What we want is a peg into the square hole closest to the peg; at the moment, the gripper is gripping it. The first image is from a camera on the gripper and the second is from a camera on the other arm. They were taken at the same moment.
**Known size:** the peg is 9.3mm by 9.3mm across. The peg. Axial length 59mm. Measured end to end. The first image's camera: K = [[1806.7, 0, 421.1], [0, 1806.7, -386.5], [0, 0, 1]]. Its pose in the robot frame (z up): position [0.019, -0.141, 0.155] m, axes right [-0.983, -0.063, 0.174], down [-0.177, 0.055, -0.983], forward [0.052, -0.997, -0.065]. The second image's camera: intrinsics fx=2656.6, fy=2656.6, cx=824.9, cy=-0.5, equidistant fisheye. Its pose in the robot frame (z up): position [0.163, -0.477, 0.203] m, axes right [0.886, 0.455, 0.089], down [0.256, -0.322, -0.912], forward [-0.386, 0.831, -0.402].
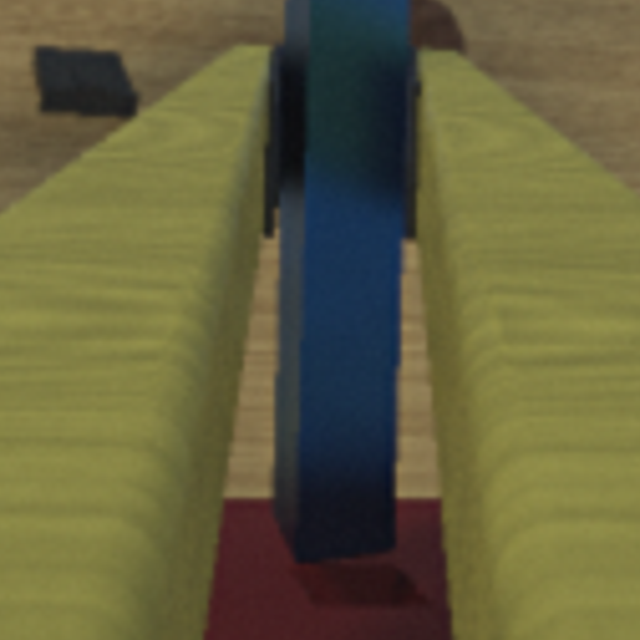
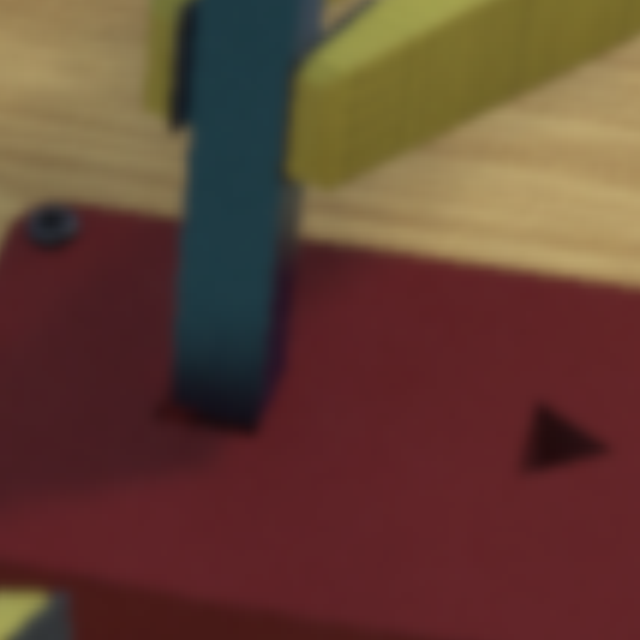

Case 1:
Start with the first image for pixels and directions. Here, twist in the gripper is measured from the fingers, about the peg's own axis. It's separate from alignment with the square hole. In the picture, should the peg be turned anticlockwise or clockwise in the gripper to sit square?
clockwise
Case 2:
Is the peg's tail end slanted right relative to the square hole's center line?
No
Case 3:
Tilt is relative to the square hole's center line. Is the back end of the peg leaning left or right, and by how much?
Left, 3.7°
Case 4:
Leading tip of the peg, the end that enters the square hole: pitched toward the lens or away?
Away
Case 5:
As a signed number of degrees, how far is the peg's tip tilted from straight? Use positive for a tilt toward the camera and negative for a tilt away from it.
-11.0°
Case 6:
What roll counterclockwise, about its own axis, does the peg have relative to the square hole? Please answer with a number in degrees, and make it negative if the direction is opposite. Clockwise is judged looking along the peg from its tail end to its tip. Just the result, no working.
-0.8
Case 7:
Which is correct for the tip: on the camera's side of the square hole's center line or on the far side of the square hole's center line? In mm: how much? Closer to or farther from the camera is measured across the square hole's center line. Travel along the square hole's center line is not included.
Far side, 2.1 mm
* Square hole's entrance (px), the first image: [359, 585]
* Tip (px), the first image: [332, 537]
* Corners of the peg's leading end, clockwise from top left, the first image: [278, 521], [362, 510], [387, 553], [299, 565]
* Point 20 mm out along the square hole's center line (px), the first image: [380, 352]
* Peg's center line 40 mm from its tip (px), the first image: [343, 104]
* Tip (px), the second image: [227, 391]
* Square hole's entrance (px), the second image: [219, 389]
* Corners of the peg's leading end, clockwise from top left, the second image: [201, 357], [278, 377], [254, 426], [176, 405]
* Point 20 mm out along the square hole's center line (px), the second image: [198, 249]
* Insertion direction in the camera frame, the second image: [-0.06, 0.77, 0.63]
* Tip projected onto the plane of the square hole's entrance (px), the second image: [231, 412]
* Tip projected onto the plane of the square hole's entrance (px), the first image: [328, 574]
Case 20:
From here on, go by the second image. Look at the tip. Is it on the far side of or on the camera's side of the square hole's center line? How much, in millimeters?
Camera's side, 3.5 mm
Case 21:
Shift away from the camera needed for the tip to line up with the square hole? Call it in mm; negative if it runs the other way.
3.5
